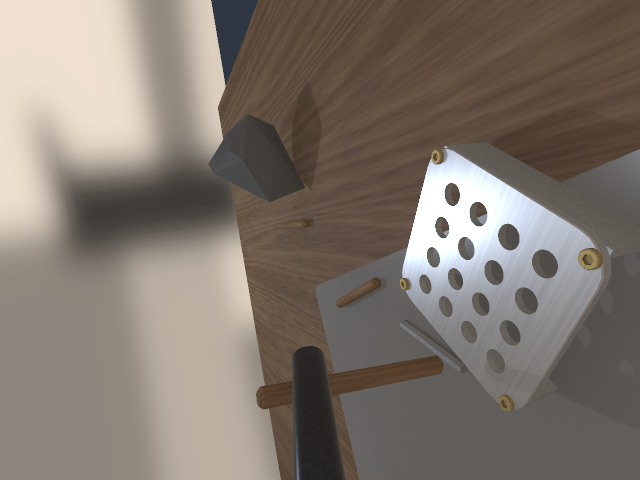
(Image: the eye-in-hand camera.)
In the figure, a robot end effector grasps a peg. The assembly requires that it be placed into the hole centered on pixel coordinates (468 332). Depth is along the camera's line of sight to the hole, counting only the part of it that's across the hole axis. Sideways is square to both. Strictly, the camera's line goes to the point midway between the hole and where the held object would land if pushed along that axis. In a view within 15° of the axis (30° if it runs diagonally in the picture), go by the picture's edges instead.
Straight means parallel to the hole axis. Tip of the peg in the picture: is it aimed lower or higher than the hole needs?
lower
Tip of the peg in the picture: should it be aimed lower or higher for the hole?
higher
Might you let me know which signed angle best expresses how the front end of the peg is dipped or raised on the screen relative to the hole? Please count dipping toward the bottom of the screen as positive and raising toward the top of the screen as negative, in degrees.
+6°
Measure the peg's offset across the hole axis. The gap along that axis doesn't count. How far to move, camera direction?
11.0 mm toward the camera.
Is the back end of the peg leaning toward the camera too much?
Yes
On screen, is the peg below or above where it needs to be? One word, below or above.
below
